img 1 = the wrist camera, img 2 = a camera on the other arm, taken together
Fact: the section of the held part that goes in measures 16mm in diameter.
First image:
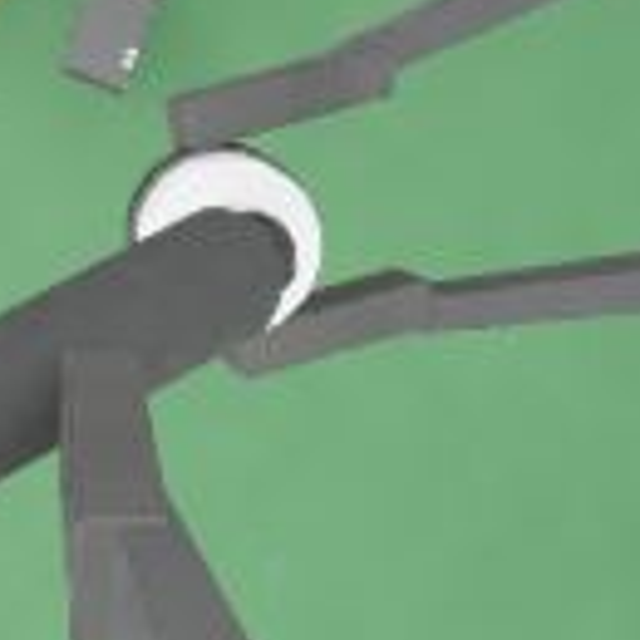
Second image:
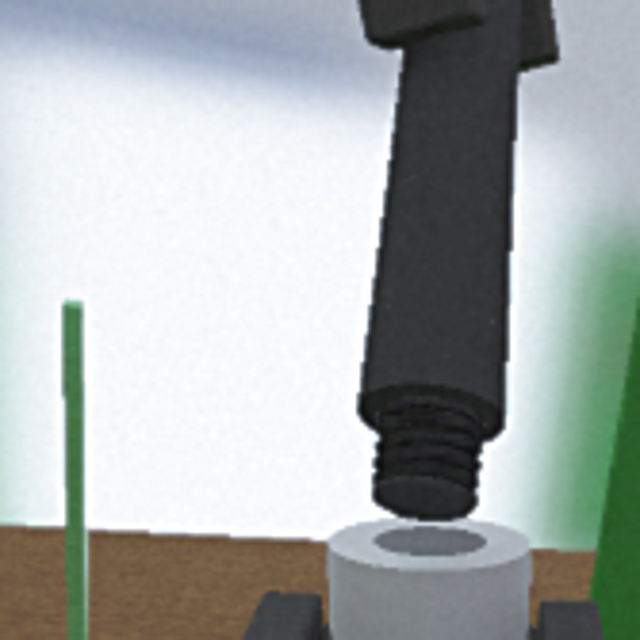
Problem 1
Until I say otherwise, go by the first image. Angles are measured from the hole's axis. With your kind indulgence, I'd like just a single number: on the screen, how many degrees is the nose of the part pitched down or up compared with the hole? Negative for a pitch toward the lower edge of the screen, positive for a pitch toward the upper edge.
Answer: +5.9°

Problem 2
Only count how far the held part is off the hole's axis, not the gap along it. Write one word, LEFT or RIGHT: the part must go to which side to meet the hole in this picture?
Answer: LEFT

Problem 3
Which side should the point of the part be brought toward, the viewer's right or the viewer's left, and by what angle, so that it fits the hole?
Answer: The viewer's left, 33.7°

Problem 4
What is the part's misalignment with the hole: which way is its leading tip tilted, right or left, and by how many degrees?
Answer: Right, 33.7 degrees

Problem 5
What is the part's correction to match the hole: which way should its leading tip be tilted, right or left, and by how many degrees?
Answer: Left, 33.7 degrees
